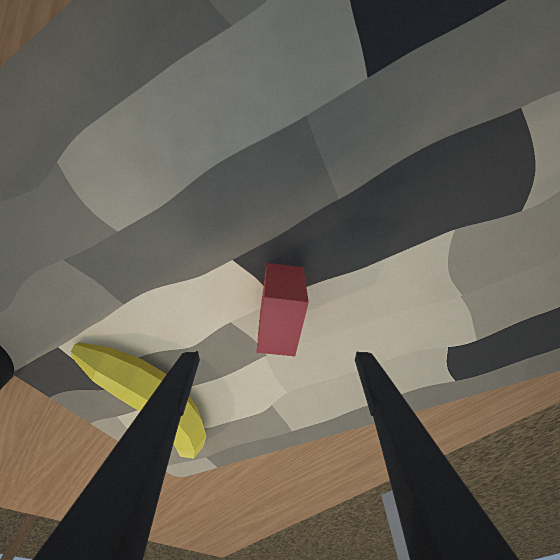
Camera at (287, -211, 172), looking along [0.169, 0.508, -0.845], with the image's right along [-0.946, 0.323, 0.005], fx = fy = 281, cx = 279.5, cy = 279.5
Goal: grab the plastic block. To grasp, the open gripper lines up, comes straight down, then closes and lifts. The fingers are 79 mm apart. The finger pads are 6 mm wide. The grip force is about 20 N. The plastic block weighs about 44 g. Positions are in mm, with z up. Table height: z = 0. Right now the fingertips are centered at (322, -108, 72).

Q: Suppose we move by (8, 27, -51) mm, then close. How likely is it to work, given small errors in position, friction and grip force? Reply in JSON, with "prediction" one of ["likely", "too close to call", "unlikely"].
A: {"prediction": "likely"}

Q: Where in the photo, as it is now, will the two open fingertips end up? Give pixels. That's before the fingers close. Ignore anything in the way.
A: (223, 329) and (334, 329)

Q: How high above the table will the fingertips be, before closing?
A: 22 mm

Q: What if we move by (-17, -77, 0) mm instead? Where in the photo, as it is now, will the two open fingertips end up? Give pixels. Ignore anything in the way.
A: (140, 201) and (361, 203)

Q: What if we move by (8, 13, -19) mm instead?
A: (205, 347) and (338, 348)
